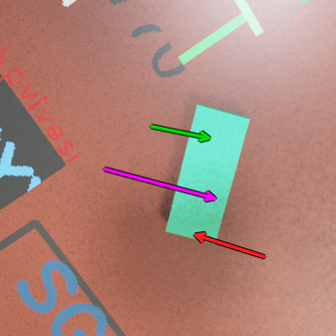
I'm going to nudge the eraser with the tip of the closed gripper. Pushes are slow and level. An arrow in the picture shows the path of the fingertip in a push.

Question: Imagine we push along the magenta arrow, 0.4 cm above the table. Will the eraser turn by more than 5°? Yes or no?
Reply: Yes

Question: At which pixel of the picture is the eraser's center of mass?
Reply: (207, 174)

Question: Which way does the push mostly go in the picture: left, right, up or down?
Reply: right

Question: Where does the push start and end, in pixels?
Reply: From (105, 169) to (214, 198)
